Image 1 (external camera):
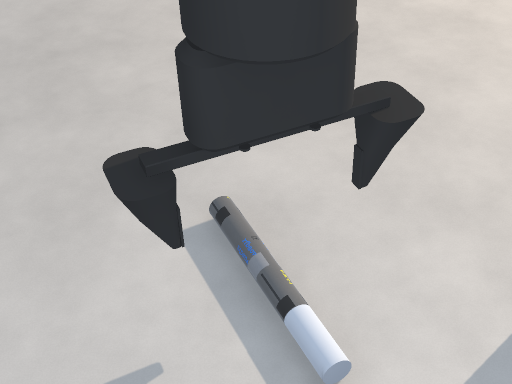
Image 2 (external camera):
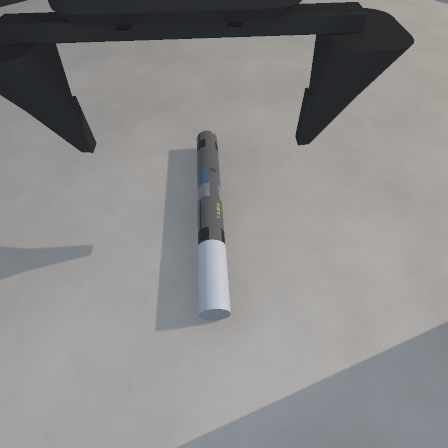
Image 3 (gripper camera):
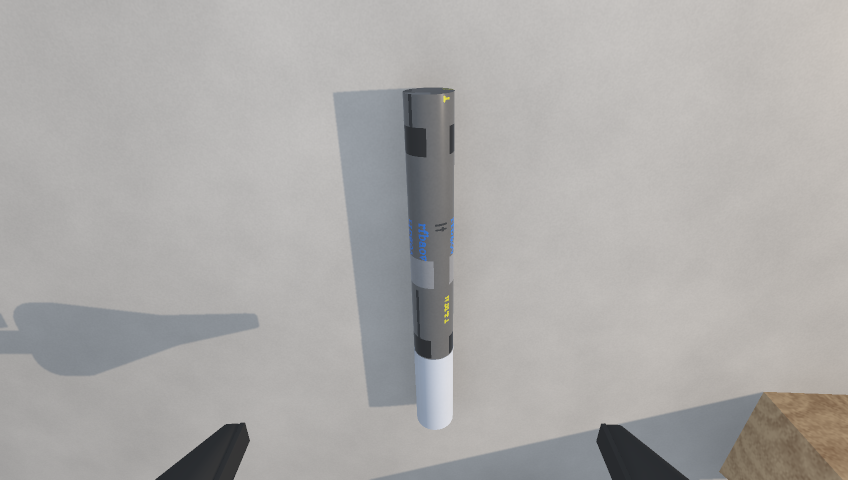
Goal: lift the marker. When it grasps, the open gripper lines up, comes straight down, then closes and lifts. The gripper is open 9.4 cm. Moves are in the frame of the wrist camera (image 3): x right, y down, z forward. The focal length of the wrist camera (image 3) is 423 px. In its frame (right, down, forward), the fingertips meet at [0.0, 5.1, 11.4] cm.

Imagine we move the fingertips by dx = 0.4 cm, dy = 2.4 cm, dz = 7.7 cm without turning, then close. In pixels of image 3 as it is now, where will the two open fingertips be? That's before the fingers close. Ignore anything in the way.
[329, 407] and [537, 407]

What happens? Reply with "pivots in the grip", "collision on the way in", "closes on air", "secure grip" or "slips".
secure grip

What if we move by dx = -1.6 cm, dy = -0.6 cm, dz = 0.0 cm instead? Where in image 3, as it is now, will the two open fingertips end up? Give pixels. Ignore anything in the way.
[189, 409] and [539, 410]

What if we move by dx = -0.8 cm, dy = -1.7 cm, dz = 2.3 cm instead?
[254, 344] and [545, 345]

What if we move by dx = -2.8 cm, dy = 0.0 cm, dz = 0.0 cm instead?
[143, 431] and [493, 431]

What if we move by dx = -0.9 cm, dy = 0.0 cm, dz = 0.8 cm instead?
[227, 418] and [554, 419]
